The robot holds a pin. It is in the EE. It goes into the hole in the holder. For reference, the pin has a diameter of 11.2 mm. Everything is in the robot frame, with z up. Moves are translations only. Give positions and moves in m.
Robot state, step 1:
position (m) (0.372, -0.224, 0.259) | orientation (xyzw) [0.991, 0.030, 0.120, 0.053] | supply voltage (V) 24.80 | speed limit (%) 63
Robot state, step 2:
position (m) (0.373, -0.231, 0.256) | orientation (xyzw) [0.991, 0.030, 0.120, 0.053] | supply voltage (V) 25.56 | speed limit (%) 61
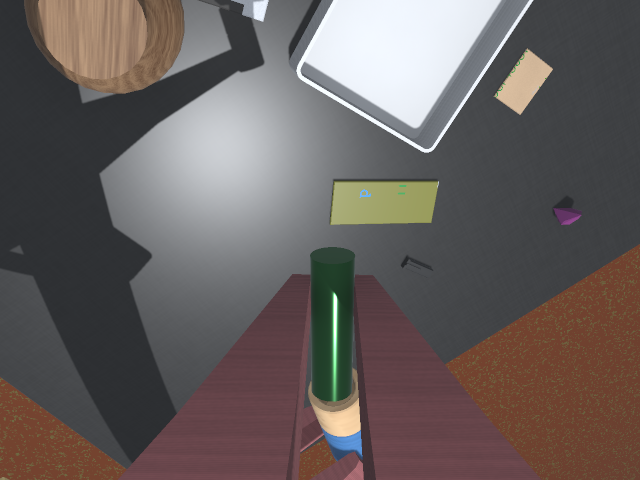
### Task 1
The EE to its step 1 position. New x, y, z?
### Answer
(0.372, -0.224, 0.259)
